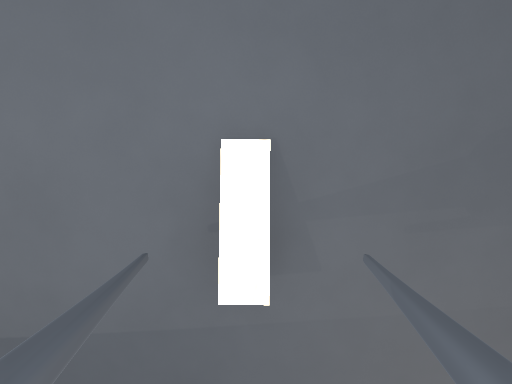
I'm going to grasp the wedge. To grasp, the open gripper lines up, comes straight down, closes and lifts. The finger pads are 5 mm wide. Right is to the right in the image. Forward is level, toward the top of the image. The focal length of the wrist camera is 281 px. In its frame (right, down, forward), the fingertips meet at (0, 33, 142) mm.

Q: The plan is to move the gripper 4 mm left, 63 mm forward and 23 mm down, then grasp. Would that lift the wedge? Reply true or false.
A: false
